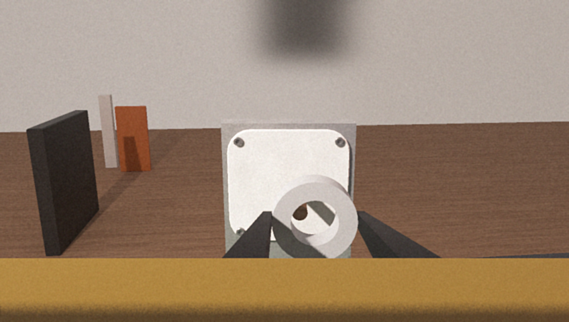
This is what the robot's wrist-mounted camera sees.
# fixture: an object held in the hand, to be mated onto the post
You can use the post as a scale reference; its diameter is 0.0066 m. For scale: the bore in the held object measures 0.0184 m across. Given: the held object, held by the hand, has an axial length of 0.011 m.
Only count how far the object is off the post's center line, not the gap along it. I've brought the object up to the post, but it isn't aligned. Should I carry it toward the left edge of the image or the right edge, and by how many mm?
The left edge, 5.3 mm
